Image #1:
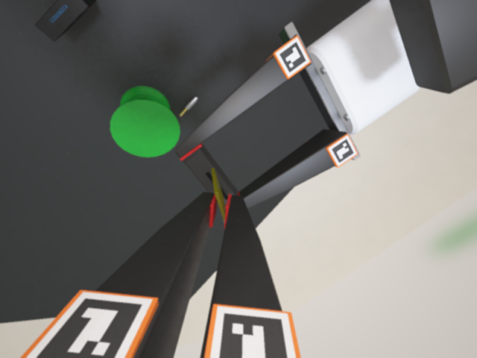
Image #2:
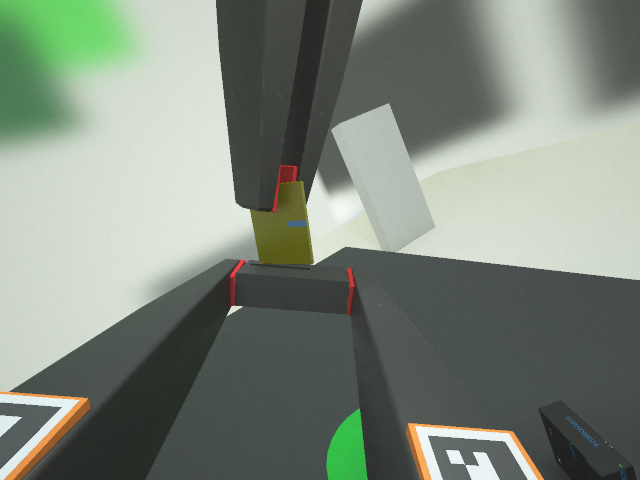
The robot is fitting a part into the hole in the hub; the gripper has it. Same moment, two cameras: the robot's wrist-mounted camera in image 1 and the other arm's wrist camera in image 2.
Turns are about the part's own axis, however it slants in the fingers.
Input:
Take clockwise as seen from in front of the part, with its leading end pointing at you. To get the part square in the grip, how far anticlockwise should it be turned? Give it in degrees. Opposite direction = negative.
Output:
18
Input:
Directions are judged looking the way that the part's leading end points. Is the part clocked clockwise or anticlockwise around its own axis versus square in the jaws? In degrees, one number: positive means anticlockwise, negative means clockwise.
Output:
18
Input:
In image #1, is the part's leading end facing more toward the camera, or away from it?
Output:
Away
